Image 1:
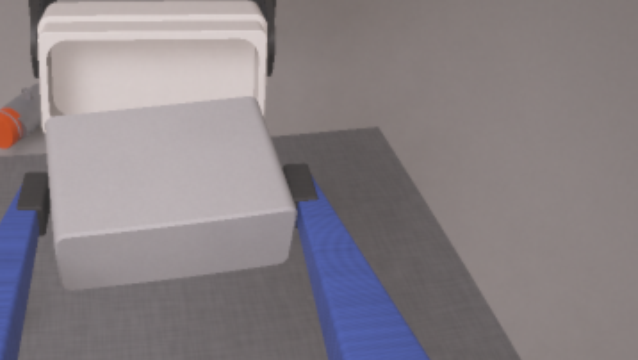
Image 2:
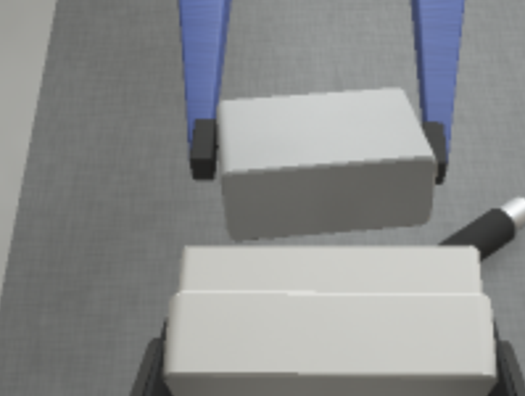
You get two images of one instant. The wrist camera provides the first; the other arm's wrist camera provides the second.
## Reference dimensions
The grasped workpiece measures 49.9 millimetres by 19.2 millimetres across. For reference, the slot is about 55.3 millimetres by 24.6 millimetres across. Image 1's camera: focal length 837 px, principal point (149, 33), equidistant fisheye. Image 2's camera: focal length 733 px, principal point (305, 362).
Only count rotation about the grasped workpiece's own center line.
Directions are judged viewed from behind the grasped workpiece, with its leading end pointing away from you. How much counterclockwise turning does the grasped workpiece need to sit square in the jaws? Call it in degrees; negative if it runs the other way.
1.6
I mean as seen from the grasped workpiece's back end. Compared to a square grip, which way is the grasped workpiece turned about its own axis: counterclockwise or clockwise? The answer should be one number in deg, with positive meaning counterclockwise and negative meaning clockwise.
-1.6
